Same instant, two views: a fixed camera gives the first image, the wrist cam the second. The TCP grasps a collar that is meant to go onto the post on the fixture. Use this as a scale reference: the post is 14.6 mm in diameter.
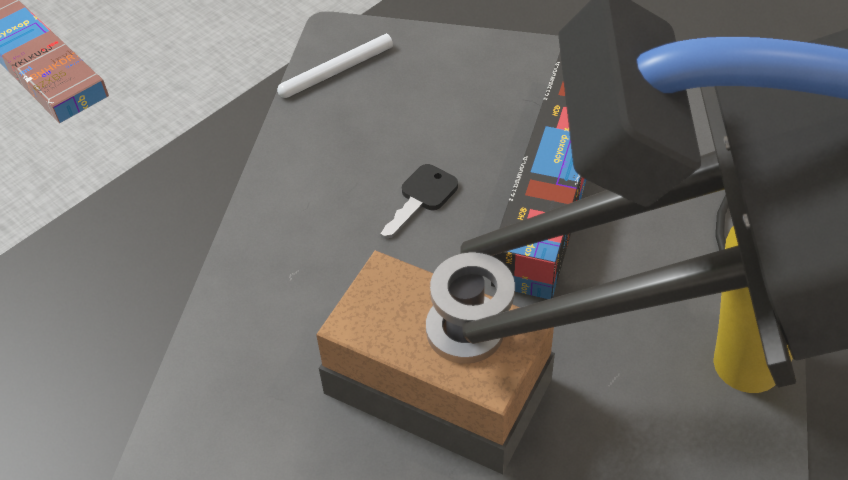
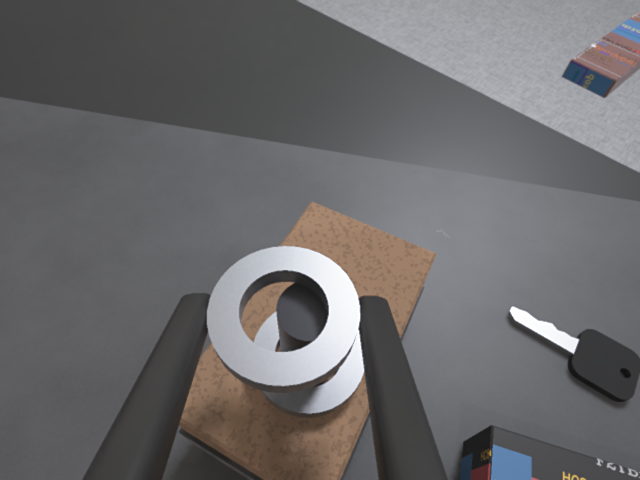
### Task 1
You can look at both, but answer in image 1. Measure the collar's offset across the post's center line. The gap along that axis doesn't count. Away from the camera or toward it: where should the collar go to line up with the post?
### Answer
Away from it

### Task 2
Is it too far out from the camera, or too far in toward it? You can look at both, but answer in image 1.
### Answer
Too far in toward the camera, 5.2 mm.

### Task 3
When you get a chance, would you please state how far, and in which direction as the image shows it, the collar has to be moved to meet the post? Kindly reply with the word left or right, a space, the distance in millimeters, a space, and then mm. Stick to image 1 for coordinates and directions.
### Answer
left 2.7 mm
